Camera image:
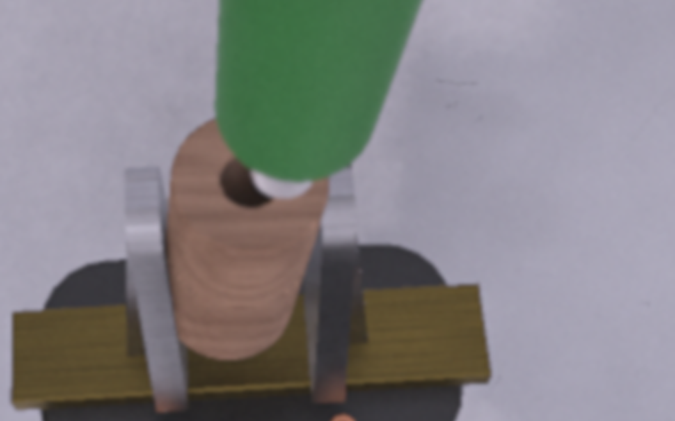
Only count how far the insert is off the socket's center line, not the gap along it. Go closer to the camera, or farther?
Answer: Farther.
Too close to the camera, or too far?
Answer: Too close.
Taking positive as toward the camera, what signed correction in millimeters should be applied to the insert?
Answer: -12.5 mm
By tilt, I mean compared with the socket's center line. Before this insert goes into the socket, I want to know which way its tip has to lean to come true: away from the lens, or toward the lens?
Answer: Toward the lens
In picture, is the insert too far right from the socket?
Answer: Yes
